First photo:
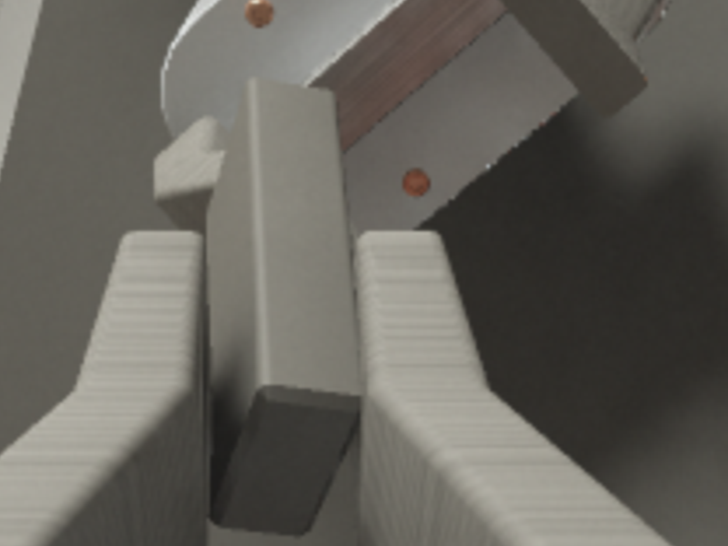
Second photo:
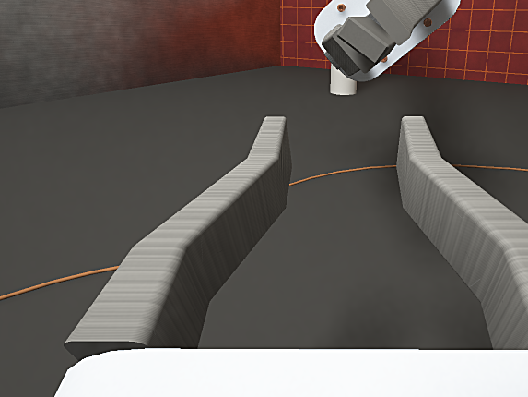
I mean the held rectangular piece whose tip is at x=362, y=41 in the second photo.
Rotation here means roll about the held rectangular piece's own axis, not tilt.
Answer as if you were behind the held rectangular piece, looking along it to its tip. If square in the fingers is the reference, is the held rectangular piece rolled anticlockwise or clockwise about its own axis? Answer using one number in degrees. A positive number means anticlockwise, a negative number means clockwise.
-14.4
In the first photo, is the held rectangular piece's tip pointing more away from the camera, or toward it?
Away
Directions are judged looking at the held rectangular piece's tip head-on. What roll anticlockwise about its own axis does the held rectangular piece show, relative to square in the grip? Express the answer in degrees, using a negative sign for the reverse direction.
14.4
